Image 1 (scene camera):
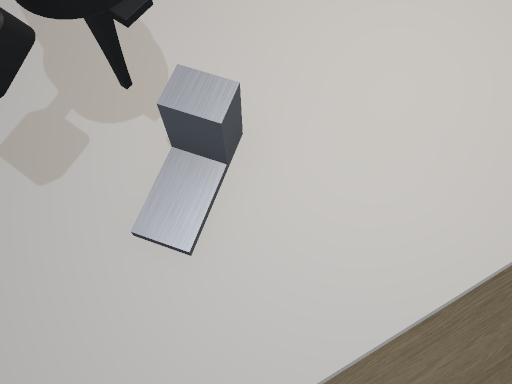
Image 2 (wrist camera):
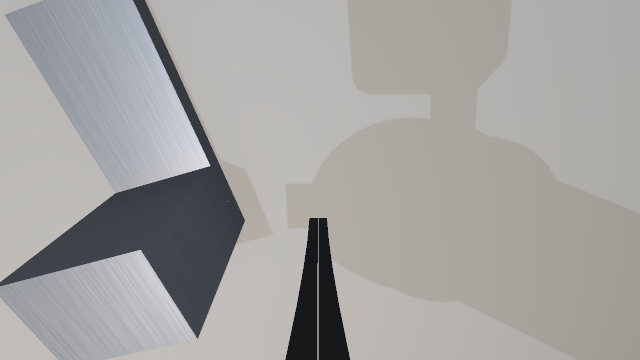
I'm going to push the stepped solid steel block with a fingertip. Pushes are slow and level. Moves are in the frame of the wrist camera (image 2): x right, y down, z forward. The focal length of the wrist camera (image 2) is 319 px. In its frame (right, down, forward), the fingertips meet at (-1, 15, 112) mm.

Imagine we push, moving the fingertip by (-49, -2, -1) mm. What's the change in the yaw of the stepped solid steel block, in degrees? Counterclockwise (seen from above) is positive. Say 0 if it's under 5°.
0

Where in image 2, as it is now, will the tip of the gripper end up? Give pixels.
(177, 219)

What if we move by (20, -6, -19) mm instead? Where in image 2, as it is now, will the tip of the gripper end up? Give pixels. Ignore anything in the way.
(387, 211)

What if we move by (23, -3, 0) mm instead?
(382, 215)

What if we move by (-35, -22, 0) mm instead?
(219, 161)

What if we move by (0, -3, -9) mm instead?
(318, 217)
